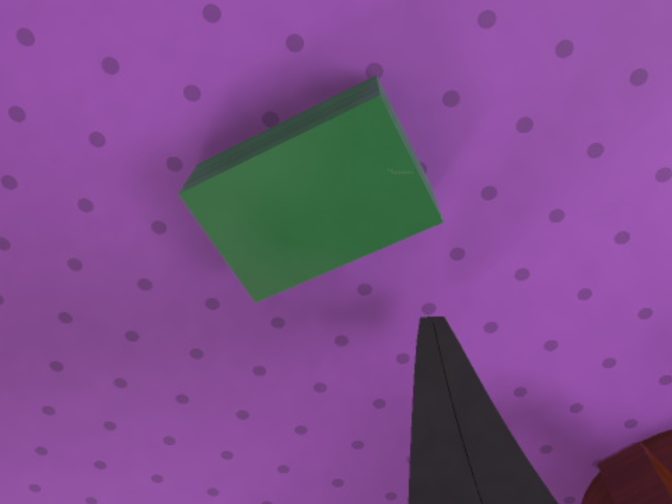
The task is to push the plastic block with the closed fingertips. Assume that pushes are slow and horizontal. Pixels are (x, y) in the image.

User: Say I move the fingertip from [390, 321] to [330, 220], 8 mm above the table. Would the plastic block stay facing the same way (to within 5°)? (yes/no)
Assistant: yes
